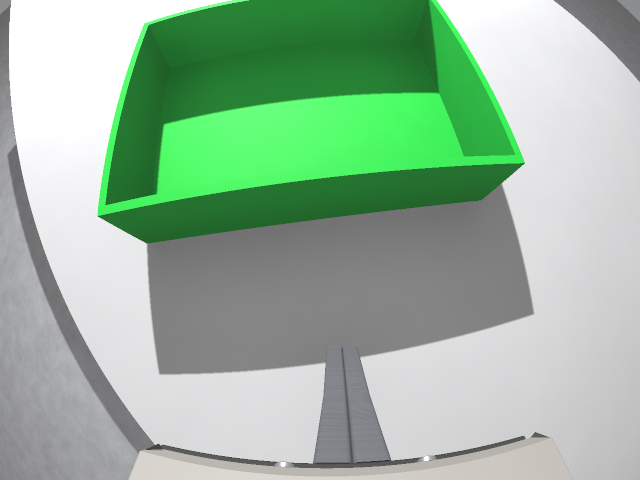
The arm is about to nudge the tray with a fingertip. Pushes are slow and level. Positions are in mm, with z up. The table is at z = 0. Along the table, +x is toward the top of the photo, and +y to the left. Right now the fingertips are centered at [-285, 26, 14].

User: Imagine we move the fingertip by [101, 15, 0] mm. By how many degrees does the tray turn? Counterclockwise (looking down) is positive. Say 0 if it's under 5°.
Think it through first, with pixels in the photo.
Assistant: The push goes from [341, 353] to [306, 134].
In the photo, it goes mostly up.
The center of mass is at [301, 97].
The push's line passes through the center of mass.
Pushing up, through the center of mass, slides it with almost no turn.
Answer: 0

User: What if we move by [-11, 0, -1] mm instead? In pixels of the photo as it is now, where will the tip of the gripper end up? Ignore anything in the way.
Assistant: [341, 378]
